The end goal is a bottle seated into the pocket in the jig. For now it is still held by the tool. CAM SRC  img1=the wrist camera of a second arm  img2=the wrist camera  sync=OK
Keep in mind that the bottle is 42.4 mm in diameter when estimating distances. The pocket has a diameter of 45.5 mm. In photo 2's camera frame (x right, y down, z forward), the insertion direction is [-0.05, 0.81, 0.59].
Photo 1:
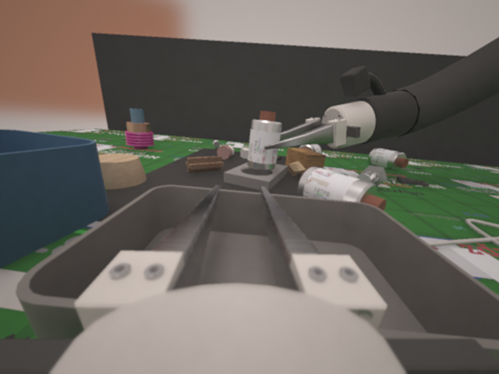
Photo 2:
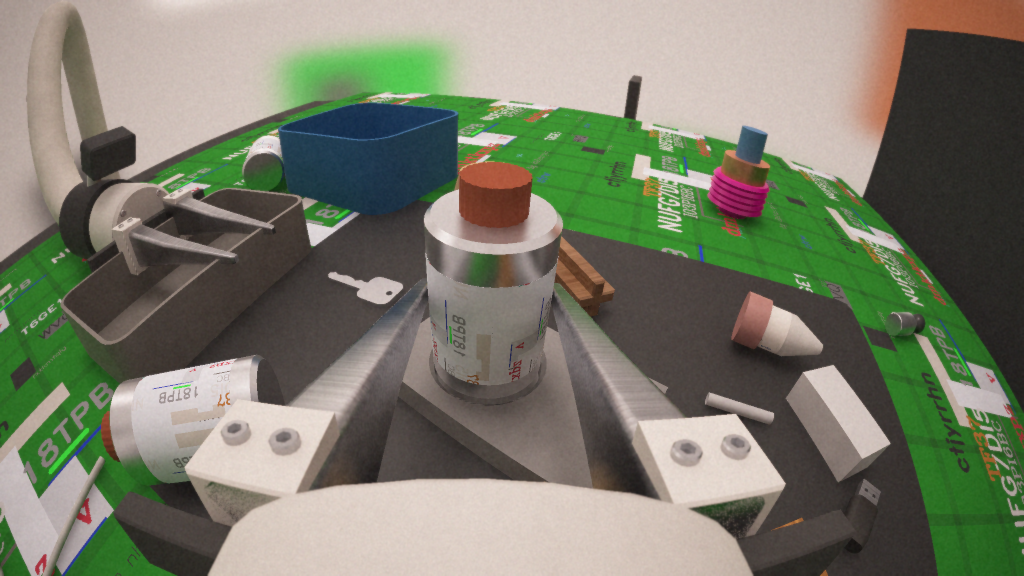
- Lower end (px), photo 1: (260, 167)
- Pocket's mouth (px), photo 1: (256, 171)
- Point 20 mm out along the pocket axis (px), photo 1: (257, 157)
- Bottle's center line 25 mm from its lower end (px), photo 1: (263, 150)
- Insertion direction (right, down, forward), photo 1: [-0.08, 0.93, 0.36]
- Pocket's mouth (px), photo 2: (487, 359)
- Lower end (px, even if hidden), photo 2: (487, 359)
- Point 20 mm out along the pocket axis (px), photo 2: (489, 323)
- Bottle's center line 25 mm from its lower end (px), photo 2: (489, 312)
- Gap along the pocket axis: 6.3 mm
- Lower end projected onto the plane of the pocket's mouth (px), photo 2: (486, 370)
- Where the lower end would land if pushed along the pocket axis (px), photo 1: (260, 171)
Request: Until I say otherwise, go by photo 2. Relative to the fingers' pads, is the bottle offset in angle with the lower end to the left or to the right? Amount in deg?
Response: 1° left
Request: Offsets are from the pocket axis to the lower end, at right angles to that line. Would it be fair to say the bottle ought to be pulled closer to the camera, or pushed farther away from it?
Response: pushed
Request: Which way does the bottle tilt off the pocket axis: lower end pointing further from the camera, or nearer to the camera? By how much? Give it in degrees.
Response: 2° further
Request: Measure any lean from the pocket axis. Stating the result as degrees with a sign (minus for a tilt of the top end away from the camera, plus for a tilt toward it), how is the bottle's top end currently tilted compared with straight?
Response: +2°
